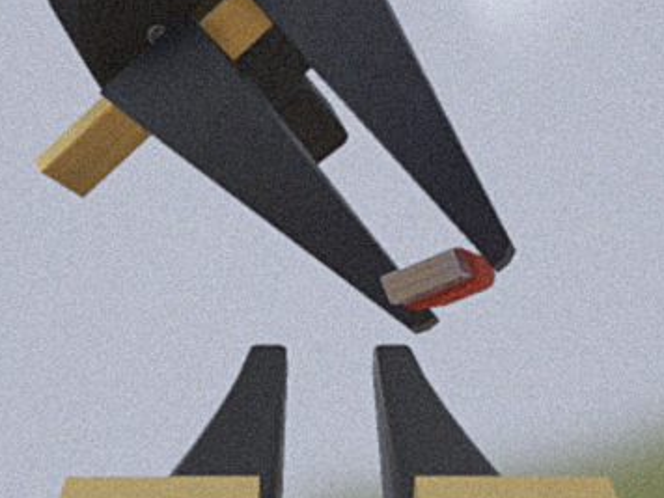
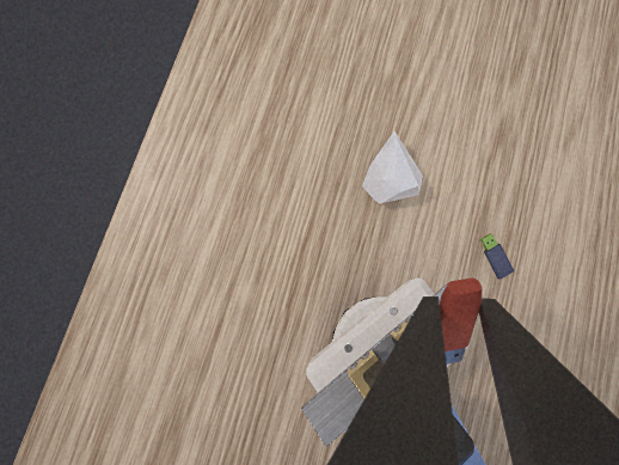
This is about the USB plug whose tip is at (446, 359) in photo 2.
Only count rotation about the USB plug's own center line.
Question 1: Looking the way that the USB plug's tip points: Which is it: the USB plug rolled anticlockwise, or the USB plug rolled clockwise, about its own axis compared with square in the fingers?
anticlockwise

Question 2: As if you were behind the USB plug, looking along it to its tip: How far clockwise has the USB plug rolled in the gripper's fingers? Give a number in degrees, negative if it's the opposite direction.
-18

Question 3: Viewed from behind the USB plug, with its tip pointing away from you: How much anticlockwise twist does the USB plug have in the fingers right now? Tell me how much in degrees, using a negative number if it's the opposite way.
+18

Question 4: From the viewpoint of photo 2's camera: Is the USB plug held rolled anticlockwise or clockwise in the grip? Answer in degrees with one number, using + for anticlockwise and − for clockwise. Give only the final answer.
+18
